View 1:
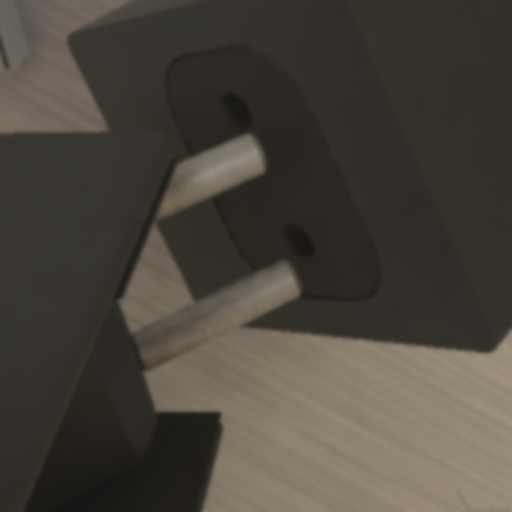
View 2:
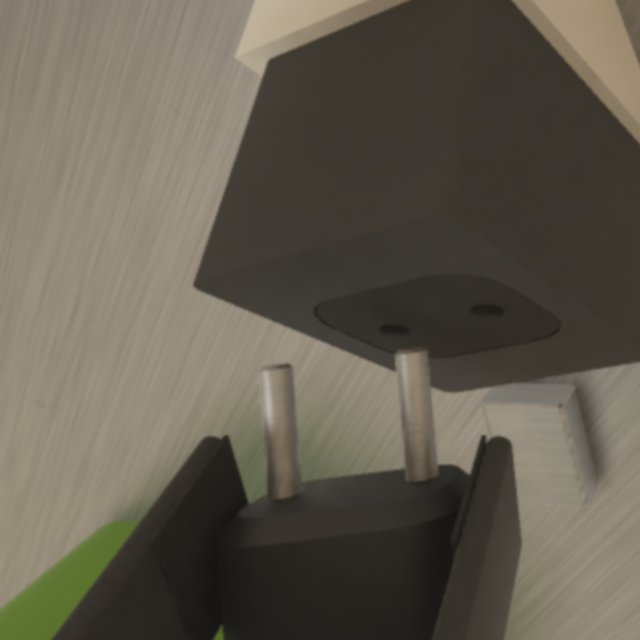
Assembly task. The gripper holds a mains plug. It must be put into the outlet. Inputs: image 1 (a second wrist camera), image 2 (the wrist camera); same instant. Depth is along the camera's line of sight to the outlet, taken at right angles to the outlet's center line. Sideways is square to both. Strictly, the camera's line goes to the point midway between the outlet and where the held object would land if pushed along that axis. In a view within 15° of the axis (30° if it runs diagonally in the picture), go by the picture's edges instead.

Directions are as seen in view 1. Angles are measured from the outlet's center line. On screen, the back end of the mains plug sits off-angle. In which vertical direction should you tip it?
Down
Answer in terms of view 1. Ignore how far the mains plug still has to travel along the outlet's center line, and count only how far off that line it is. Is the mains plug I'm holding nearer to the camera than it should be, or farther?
It's nearer than it should be.
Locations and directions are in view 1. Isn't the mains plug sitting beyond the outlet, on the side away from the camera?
No
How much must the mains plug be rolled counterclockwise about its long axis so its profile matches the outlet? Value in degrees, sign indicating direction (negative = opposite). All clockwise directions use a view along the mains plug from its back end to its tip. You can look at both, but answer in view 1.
26.4
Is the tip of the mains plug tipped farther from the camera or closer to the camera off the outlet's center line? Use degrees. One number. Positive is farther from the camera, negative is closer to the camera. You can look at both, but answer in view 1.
-23.6
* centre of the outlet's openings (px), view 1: (267,177)
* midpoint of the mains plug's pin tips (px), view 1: (278,215)
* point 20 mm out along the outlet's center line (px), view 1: (141,276)
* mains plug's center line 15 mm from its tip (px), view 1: (142,279)
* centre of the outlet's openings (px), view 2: (439,321)
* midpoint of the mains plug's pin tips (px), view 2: (343,356)
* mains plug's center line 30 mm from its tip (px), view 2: (361,575)
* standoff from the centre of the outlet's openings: 10.9 mm
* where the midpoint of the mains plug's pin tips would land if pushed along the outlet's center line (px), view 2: (358,285)
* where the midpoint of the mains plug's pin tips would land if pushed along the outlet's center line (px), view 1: (345,160)
